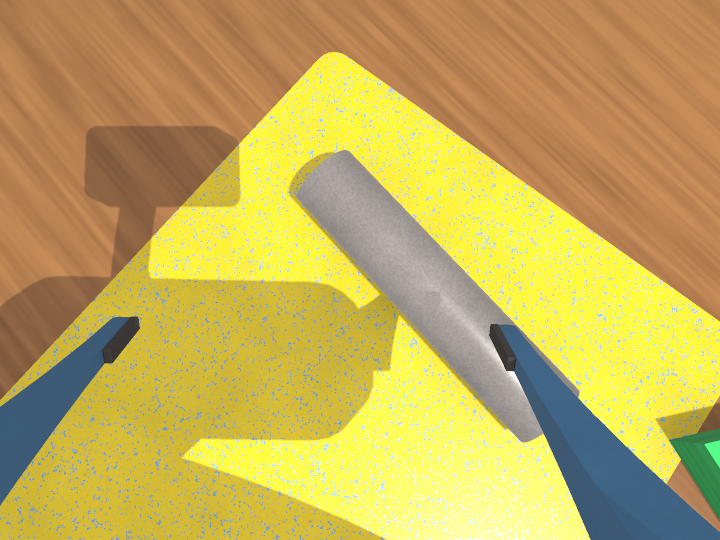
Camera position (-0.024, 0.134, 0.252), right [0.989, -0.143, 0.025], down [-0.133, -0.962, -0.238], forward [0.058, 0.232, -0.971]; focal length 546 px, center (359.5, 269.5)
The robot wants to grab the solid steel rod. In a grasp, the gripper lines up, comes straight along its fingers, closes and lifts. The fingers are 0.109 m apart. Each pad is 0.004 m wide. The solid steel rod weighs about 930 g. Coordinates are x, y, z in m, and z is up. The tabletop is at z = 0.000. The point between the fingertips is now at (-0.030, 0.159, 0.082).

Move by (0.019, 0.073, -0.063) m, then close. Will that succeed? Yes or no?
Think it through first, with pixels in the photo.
Open fingertips: (225, 178) and (463, 185)
Their height above the table: 0.018 m
Way in: clear.
The fingers overlap it by 0.019 m from their tips.
They meet a corner or a slope.
That's too steep for friction to hold.
Answer: No

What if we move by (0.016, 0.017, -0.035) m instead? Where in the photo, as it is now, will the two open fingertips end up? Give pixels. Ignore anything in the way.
(215, 285) and (498, 291)

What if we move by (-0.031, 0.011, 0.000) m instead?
(36, 299) and (385, 307)
